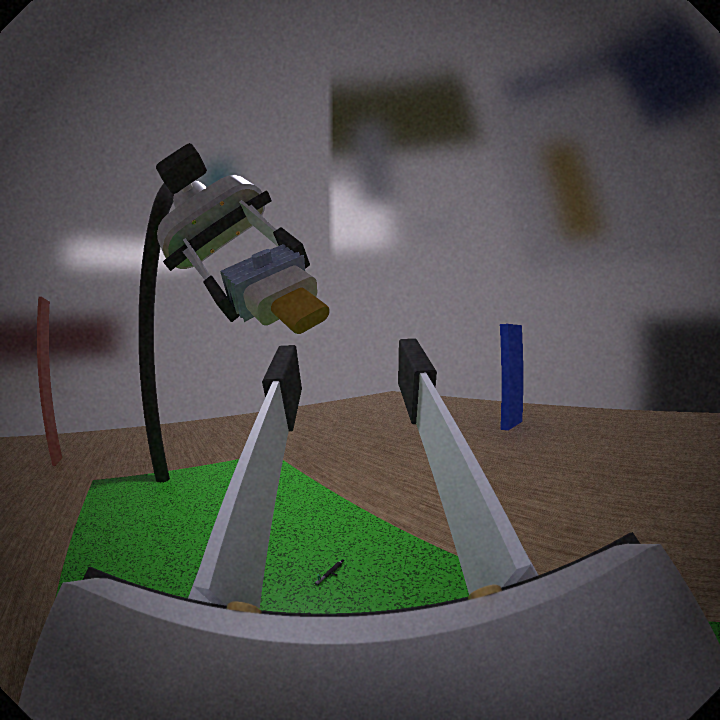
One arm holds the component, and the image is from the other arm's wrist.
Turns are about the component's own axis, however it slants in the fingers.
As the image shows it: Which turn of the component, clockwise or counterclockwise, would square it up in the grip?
Counterclockwise
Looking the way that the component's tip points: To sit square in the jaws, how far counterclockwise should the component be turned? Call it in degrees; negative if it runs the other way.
-16
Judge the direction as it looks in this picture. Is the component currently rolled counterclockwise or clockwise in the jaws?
Clockwise
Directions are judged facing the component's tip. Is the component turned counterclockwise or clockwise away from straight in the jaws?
Clockwise
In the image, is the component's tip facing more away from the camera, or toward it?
Toward
